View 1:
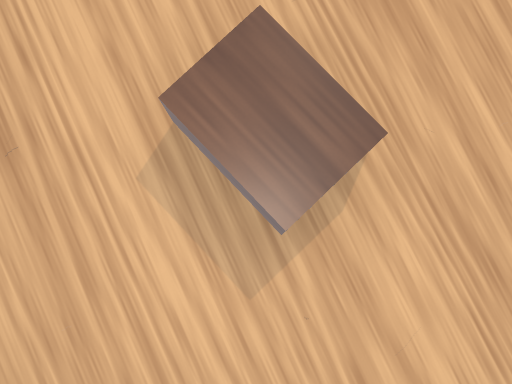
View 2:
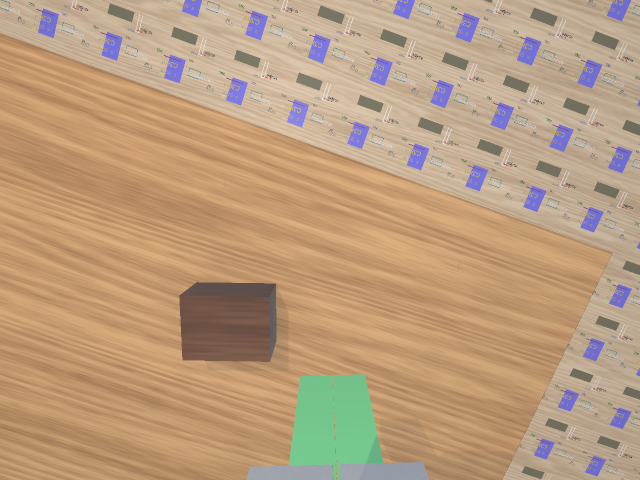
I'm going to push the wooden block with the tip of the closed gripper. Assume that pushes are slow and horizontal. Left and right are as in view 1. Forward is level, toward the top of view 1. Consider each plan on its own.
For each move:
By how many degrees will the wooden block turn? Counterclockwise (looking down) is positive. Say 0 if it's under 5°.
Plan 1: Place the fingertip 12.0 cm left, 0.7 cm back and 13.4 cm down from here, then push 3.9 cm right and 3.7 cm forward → 0
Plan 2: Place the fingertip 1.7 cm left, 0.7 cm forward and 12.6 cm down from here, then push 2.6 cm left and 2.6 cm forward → 10
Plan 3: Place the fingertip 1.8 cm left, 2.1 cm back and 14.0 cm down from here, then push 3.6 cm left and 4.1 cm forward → 0
